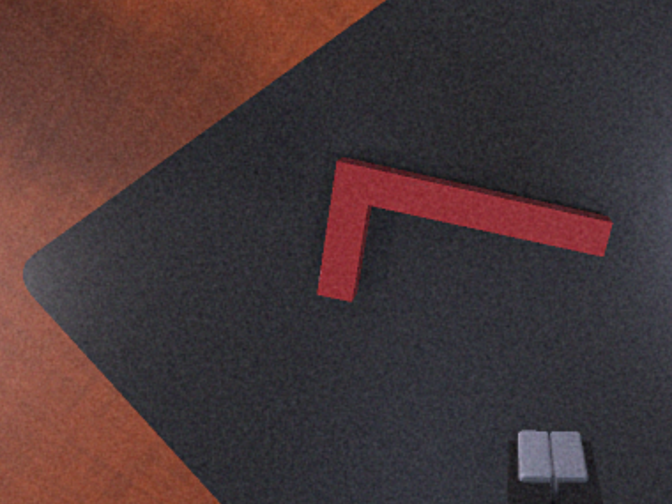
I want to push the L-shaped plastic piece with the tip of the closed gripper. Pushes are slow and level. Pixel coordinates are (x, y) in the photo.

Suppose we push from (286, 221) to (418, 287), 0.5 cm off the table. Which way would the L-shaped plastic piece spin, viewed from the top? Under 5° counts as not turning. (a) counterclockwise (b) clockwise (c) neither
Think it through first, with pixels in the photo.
In the photo, it goes mostly right.
The center of mass is at (438, 218).
The push's line passes below the center of mass.
Pushing right, below the center of mass, turns it counterclockwise.
Answer: a
